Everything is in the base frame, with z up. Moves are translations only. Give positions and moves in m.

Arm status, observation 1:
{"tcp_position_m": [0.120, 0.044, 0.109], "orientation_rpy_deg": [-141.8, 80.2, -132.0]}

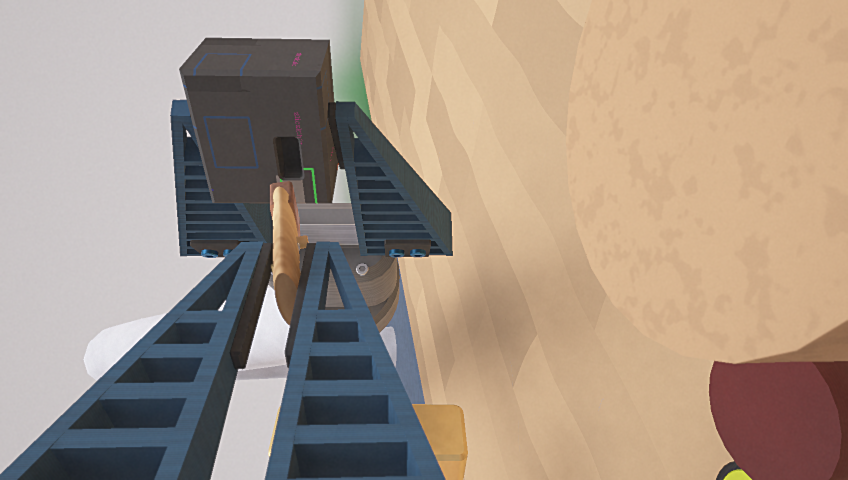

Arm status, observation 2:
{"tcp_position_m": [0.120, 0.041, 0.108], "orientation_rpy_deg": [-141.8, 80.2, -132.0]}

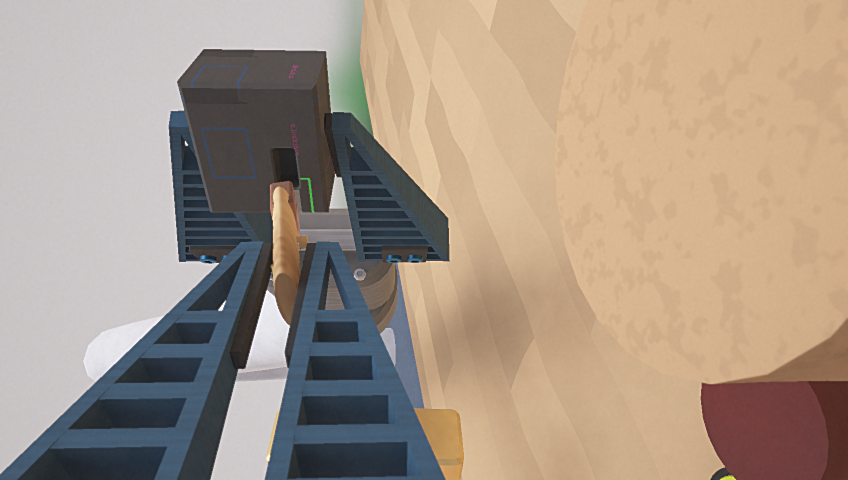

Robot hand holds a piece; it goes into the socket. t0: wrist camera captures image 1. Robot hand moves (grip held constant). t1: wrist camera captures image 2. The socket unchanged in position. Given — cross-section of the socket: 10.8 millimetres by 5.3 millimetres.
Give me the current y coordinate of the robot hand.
0.041

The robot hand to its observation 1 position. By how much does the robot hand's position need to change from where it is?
[0.000, 0.003, 0.001]

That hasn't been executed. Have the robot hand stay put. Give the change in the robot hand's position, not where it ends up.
[0.000, 0.000, 0.000]
